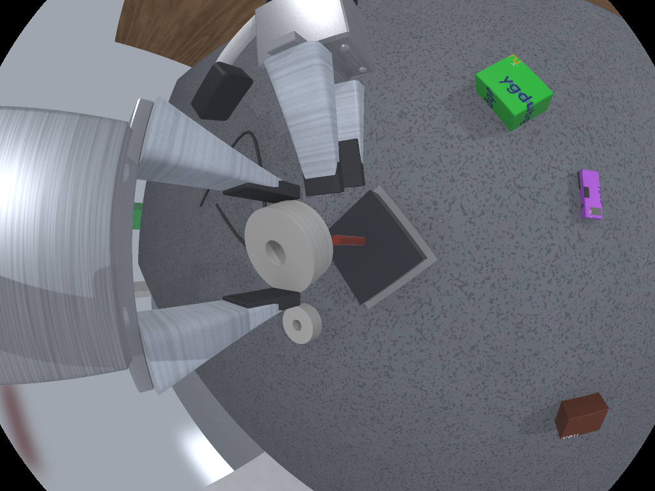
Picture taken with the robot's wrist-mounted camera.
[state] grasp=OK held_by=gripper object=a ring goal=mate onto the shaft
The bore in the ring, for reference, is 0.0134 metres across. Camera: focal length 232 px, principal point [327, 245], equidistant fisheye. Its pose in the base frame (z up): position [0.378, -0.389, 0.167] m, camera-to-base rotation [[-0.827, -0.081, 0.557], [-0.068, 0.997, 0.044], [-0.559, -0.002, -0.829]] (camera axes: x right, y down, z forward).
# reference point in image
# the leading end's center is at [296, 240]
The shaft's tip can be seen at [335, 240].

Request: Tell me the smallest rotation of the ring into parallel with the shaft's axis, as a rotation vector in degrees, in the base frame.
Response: [21, 2, 0]
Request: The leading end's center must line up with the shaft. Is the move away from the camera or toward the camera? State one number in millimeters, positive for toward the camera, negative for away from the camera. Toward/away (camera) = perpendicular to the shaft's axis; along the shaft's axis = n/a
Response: -0.7
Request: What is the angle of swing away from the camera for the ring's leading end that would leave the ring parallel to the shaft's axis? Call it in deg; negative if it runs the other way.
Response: -2
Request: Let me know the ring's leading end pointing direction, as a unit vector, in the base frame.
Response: [0.04, -0.36, -0.93]
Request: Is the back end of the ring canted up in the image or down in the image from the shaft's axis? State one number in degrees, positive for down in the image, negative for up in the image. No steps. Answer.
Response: 21
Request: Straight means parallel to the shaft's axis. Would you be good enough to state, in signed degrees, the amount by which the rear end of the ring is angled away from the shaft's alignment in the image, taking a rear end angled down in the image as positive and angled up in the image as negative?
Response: +21°
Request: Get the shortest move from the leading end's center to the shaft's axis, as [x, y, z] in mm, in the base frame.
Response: [0.8, -1.3, 0.0]
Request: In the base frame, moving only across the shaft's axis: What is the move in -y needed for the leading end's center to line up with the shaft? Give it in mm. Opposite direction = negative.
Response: 1.3
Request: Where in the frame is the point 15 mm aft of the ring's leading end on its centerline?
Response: [278, 251]
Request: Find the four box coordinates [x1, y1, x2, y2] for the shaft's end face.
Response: [330, 234, 339, 245]
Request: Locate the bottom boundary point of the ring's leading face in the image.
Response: [304, 278]
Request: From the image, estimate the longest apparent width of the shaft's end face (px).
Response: 10 px
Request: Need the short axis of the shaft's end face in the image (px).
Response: 9 px
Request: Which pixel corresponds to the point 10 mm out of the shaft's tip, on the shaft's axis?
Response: [327, 239]
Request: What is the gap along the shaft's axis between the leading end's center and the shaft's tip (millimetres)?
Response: 40.1 mm
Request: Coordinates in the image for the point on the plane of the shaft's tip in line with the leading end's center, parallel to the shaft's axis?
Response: [336, 242]
